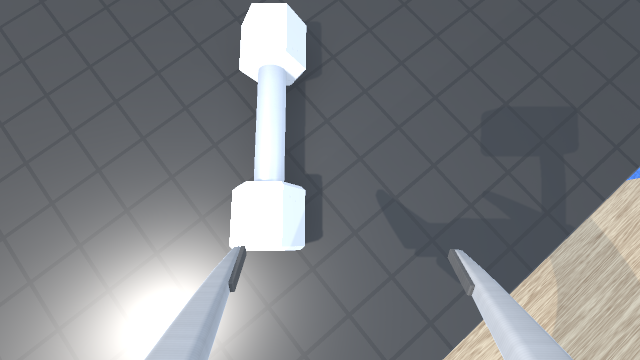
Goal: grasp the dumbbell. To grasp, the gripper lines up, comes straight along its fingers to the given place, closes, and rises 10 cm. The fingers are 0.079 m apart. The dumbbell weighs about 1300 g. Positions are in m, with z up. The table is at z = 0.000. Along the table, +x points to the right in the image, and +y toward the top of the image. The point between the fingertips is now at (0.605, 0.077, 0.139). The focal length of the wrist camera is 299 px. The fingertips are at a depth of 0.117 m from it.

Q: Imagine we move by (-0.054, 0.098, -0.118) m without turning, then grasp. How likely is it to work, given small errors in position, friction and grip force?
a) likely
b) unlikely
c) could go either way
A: a

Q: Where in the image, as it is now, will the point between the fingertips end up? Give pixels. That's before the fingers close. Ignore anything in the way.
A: (268, 127)

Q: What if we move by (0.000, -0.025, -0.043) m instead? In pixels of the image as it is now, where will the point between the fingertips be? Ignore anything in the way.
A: (340, 299)

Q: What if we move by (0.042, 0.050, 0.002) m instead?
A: (446, 128)
